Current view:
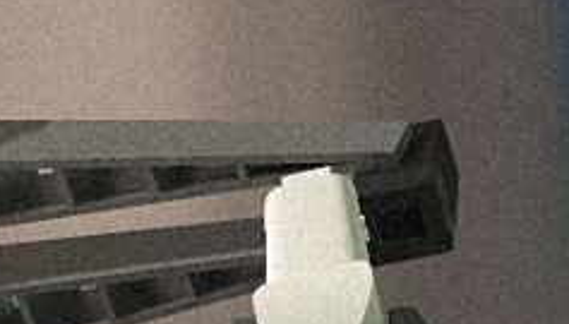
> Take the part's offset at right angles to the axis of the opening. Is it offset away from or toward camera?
Toward

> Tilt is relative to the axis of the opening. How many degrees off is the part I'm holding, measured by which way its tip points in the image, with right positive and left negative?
-10°

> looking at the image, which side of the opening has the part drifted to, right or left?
left

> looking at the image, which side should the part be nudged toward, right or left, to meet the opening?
right

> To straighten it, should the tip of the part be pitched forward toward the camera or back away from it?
The tip should be pitched forward toward the camera.
